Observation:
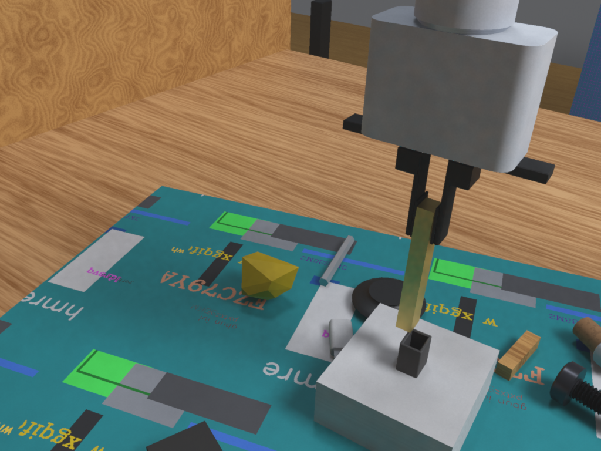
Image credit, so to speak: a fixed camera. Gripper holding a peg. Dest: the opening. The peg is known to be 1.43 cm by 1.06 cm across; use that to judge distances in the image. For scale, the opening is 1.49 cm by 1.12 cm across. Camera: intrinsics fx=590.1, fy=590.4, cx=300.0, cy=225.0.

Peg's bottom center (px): [407, 323]
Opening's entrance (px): [416, 339]
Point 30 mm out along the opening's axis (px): [422, 303]
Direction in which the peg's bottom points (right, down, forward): [-0.05, 0.84, 0.54]
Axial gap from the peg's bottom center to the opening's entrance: 2 mm
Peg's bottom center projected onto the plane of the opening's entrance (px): [406, 326]
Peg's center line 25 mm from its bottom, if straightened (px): [412, 294]

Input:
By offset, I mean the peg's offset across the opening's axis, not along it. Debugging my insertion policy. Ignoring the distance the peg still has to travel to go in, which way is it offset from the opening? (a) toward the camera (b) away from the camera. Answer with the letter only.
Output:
b

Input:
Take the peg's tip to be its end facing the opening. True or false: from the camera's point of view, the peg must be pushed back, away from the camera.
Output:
False

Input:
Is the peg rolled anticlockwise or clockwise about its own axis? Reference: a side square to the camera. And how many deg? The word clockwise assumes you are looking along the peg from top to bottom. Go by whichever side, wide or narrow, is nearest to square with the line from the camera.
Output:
17 degrees clockwise

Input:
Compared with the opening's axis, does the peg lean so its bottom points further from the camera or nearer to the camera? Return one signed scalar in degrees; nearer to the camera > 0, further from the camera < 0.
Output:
0
